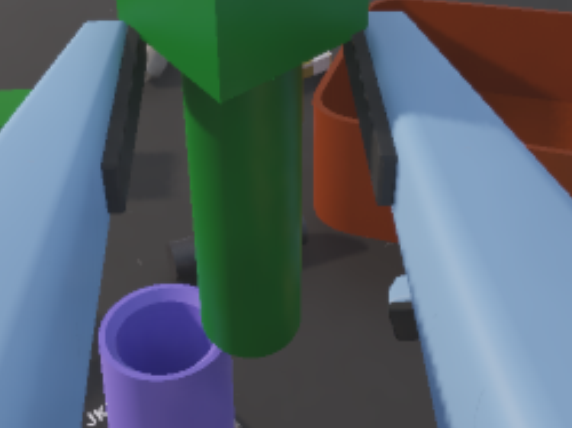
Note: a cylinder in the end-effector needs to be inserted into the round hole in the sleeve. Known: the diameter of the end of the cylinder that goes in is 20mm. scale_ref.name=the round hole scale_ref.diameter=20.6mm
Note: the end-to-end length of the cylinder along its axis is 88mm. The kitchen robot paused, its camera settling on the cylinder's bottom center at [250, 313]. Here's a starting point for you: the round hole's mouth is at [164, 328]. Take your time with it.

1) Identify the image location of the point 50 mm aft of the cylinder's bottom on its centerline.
[243, 116]
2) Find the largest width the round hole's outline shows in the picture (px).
100 px
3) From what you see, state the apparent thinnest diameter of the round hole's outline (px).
72 px
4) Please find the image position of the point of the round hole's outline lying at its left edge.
[114, 332]
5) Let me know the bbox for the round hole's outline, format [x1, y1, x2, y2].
[114, 294, 214, 367]
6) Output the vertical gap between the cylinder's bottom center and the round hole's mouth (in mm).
6 mm
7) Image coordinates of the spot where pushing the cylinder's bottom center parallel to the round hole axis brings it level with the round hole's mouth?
[251, 338]
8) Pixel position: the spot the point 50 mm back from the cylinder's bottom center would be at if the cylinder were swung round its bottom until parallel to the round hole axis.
[242, 89]
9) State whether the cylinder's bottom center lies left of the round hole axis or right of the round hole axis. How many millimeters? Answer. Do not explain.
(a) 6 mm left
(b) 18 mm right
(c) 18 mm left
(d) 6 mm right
b
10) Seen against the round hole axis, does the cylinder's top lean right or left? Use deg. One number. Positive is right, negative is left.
-1
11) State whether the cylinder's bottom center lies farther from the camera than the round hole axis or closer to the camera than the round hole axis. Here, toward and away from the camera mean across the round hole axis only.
closer
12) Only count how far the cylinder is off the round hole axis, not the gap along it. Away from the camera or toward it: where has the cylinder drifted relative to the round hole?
Toward it
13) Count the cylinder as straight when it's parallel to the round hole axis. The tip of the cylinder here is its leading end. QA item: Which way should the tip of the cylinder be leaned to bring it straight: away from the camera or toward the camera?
The tip should be leaned 10° toward the camera.
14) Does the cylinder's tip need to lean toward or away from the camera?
It needs to lean toward the camera.
